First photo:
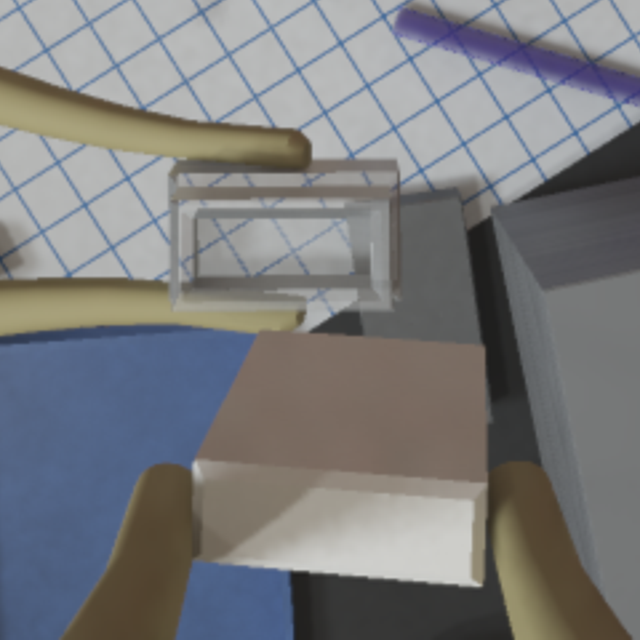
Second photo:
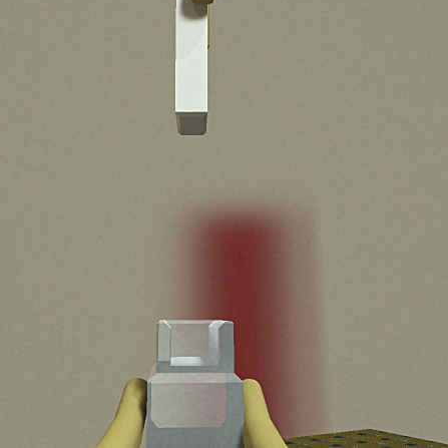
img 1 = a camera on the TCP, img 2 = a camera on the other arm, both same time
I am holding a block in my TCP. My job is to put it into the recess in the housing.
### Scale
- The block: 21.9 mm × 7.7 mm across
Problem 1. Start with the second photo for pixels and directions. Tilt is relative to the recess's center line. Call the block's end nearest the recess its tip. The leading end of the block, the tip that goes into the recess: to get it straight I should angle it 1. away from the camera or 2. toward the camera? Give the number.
2

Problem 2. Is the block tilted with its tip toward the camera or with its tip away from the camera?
It's tilted 5° with its tip away from the camera.

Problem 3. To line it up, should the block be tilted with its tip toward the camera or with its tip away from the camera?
Tilt it 5° with its tip toward the camera.

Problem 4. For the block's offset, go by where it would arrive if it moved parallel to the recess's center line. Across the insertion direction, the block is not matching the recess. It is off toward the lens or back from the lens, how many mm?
Back from the lens, 10.5 mm.

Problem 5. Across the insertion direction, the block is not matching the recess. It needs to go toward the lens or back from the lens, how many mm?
Toward the lens, 10.5 mm.
